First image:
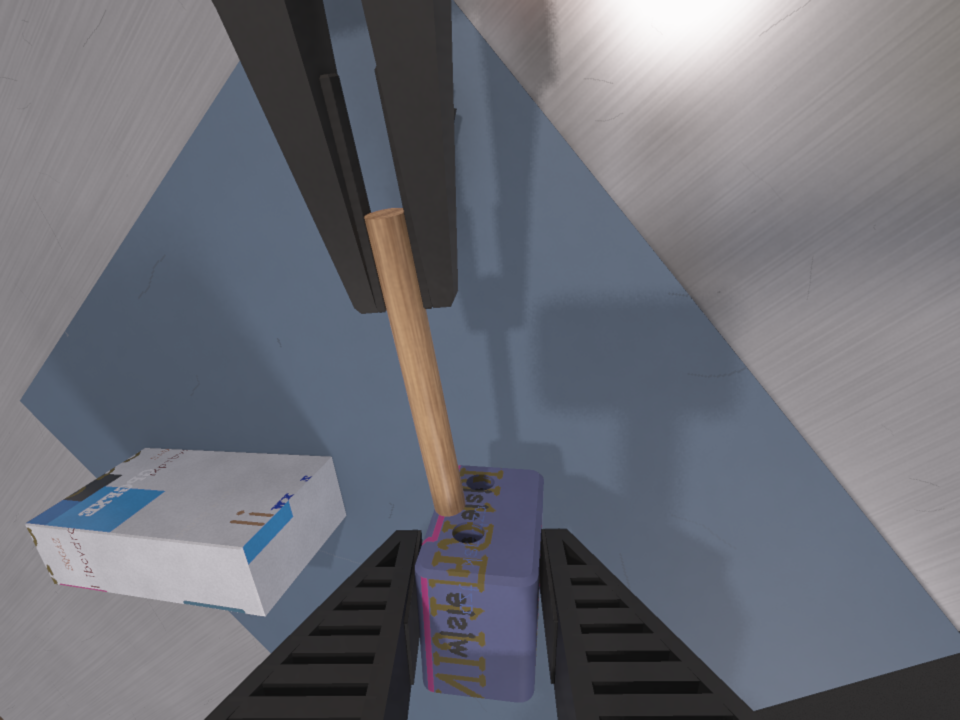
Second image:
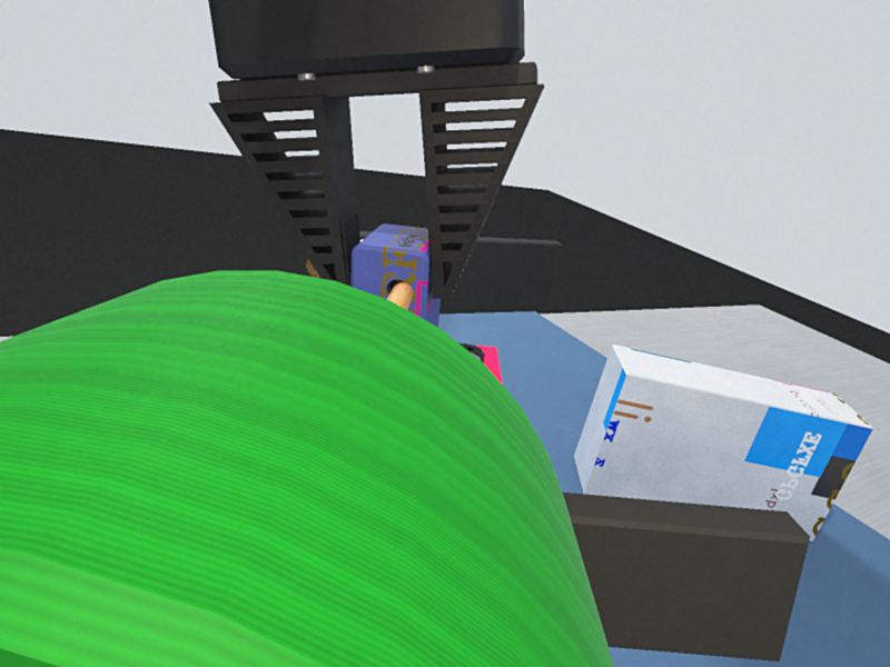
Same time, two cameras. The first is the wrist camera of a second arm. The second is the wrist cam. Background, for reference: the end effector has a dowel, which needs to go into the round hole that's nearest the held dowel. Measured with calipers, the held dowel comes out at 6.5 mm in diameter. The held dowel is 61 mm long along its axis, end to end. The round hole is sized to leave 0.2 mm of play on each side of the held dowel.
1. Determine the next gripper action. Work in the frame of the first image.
Swing the dowel's back end 8° right and 6° away from the camera, pivoting on its tip. Move the dowel 3.7 mm right and 1.1 mm away from the camera. Then push it straight in.
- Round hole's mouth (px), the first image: (468, 532)
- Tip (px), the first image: (450, 505)
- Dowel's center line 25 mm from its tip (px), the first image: (427, 405)
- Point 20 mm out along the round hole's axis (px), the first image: (466, 452)
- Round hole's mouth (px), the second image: (397, 290)
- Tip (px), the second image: (402, 293)
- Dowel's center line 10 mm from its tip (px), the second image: (399, 299)
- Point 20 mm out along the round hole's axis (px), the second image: (382, 310)
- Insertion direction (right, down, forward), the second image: [0.14, -0.36, 0.92]
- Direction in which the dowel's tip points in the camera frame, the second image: [0.02, -0.25, 0.97]
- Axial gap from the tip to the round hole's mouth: 8.1 mm
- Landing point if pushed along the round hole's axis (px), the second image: (408, 285)
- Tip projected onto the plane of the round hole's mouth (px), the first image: (451, 536)
